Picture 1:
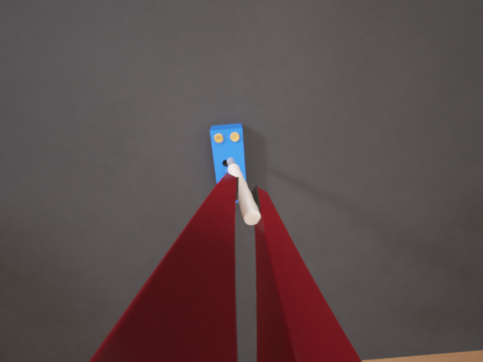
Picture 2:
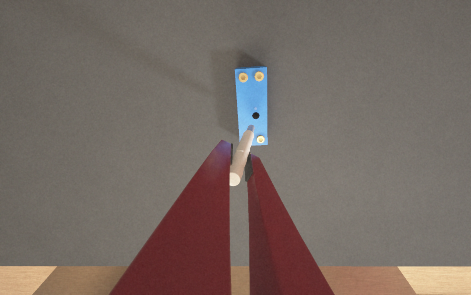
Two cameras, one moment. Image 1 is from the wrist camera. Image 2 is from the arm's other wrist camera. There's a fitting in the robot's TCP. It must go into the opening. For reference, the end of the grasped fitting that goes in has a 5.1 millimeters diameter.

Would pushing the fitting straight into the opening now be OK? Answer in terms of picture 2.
No. Tilt the fitting's rear end 7.7° right, pivoting on its tip. Move the fitting 4.1 mm right and 5.3 mm towards the camera. Then push it straight in.
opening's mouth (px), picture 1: [226, 163]
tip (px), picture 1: [230, 160]
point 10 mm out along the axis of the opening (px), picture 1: [225, 168]
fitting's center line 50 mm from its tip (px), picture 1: [244, 196]
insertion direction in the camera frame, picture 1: [-0.04, -0.42, 0.91]
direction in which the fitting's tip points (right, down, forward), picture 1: [-0.17, -0.42, 0.89]
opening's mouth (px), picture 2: [255, 115]
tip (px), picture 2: [251, 127]
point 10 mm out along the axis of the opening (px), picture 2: [256, 119]
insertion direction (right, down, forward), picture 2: [0.05, -0.42, 0.91]
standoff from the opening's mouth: 11.3 mm
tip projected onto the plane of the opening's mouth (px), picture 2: [251, 122]
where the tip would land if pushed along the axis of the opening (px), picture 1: [230, 155]

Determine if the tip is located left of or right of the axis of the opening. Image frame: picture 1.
right

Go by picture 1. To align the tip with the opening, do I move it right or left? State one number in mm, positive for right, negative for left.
-3.1
